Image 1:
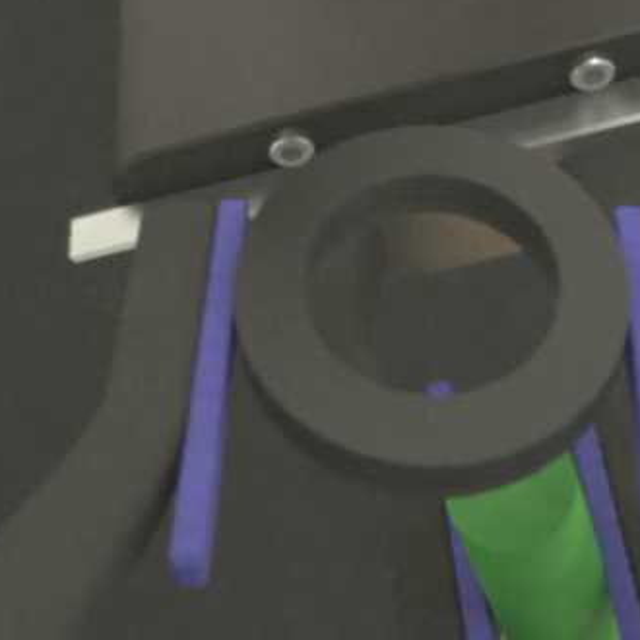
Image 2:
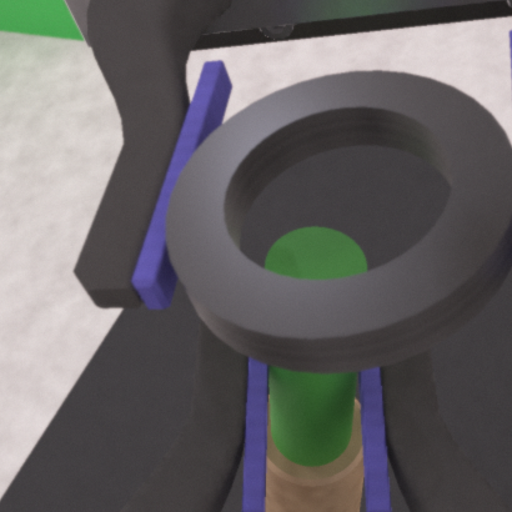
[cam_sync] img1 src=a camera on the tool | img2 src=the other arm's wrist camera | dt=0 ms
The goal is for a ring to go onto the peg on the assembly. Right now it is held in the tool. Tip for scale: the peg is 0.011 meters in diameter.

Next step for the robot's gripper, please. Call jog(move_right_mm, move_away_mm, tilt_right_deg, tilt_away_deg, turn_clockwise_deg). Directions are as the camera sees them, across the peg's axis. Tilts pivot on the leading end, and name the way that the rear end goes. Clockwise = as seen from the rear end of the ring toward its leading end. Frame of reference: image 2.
jog(-2.8, 6.9, 14, -1, 0)
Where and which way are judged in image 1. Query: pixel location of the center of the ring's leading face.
(430, 314)
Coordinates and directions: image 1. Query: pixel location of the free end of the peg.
(510, 485)
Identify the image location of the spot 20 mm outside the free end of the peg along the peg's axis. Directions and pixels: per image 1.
(461, 355)
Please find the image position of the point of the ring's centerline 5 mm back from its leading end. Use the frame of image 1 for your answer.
(431, 277)
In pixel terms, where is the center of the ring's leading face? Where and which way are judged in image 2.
(346, 223)
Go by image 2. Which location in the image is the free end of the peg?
(316, 266)
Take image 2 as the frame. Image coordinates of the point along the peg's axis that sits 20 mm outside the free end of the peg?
(319, 133)
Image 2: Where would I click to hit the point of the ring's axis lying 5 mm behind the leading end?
(335, 185)
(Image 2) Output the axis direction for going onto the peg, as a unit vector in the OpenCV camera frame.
[0.00, 0.72, 0.69]
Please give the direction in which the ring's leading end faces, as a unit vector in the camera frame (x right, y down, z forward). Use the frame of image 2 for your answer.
[0.24, 0.73, 0.64]
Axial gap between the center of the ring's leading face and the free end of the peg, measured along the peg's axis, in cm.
1.6 cm
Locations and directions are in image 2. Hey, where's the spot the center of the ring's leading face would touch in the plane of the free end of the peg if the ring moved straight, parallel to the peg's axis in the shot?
(340, 323)
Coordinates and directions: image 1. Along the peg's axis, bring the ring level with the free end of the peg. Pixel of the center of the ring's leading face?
(469, 415)
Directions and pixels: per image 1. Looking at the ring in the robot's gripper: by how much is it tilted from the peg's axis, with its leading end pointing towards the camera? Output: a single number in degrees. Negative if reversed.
-4
